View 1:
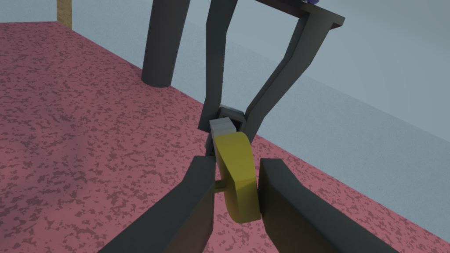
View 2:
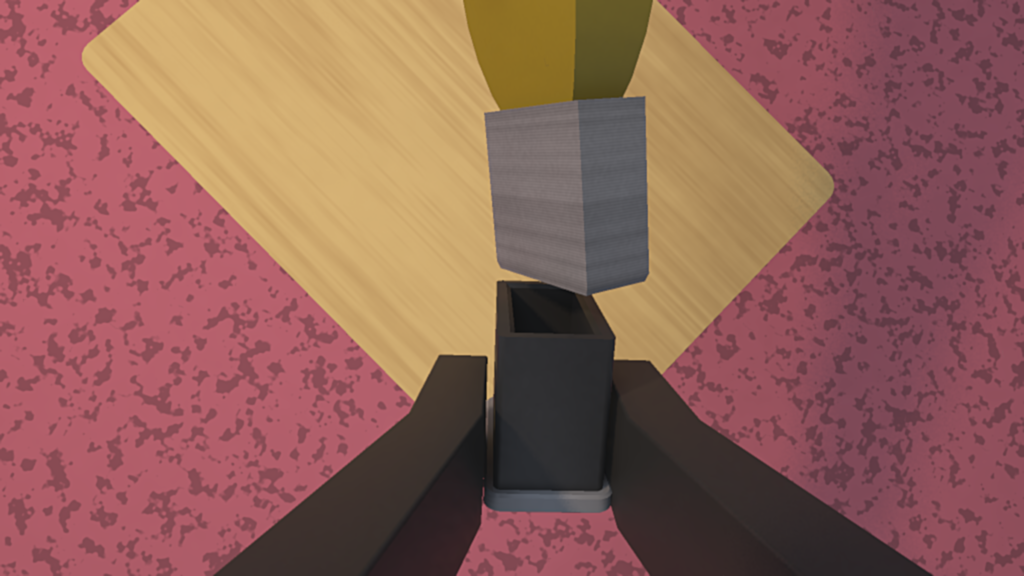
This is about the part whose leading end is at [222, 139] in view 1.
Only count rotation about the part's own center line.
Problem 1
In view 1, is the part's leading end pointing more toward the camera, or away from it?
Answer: Away

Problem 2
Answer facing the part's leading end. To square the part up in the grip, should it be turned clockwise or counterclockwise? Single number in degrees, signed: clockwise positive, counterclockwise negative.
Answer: -11.4

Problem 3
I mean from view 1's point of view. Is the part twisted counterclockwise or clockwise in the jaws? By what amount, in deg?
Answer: Counterclockwise, 11.4 degrees

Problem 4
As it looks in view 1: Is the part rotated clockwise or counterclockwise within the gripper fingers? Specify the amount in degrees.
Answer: Counterclockwise, 11.4 degrees

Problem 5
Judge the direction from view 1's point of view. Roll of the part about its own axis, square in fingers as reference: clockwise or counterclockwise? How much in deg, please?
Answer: Counterclockwise, 11.4 degrees
